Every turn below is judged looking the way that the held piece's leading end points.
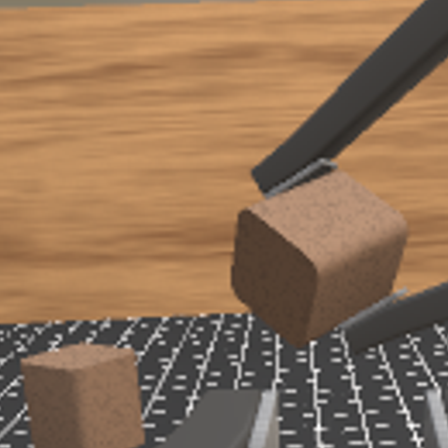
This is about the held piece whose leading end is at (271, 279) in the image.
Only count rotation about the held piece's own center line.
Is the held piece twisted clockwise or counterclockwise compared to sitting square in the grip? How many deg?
Clockwise, 32°
